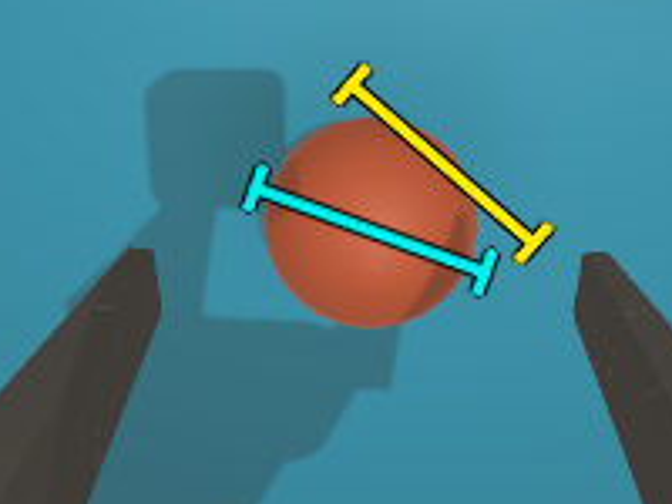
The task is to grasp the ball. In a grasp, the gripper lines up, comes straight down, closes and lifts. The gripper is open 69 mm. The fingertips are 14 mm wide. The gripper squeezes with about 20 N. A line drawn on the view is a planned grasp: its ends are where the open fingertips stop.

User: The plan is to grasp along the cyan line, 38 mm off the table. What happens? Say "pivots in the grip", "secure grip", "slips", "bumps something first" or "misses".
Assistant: secure grip
